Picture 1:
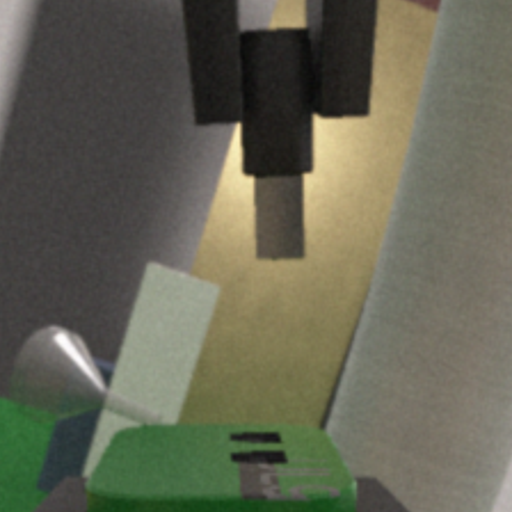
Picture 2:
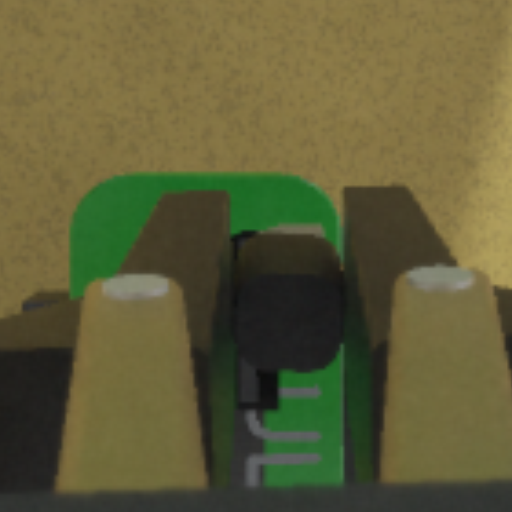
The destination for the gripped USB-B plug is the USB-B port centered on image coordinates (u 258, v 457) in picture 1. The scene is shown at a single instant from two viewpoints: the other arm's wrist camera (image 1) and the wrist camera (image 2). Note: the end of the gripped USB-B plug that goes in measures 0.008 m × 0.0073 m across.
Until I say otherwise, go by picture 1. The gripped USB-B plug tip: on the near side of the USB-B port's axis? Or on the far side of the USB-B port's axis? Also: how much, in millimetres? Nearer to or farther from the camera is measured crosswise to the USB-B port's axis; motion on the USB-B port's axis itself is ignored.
17.3 mm to the far side
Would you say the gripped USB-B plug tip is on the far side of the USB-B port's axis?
yes
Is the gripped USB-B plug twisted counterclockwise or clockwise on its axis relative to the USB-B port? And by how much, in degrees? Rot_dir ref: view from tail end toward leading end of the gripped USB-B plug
2 deg clockwise
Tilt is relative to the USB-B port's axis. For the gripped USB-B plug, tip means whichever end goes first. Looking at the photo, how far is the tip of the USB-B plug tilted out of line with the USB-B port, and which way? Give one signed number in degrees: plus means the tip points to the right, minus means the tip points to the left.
2°
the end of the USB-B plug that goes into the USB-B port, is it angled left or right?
right
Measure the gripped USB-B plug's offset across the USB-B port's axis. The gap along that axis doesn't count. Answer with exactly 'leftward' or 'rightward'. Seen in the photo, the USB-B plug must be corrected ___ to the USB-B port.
leftward
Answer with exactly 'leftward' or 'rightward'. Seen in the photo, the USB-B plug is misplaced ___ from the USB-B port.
rightward
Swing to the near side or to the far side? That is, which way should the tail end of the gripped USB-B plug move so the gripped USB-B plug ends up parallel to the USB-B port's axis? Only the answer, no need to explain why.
far side
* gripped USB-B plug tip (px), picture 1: x=280, y=256
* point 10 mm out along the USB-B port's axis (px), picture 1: x=259, y=387
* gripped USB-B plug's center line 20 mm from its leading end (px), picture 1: x=276, y=115
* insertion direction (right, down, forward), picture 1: [0.00, 0.97, 0.26]
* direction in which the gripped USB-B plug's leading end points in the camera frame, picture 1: [0.05, 0.92, 0.38]
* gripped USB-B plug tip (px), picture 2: x=287, y=259
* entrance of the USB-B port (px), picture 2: x=248, y=377
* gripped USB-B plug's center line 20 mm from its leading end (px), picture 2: x=288, y=297
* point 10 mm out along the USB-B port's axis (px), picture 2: x=250, y=389
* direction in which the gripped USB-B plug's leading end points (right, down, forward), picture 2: [-0.01, -0.17, 0.99]
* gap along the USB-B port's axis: 27.7 mm
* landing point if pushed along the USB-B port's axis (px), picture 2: x=276, y=245
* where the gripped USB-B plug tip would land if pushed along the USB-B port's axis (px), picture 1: x=277, y=434
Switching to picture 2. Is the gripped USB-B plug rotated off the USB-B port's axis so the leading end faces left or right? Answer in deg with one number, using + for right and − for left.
3
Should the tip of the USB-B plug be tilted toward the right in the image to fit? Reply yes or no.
no
